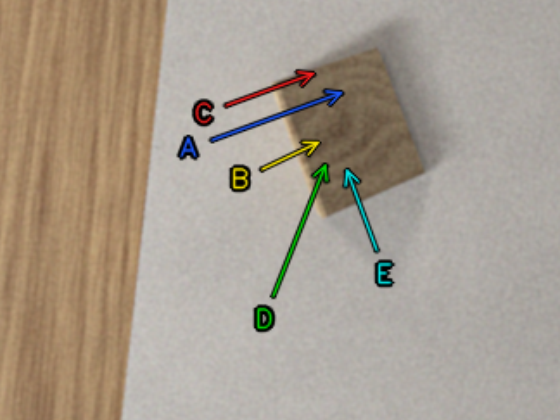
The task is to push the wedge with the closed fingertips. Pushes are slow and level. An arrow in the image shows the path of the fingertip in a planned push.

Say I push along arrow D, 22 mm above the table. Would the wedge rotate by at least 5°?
Yes.
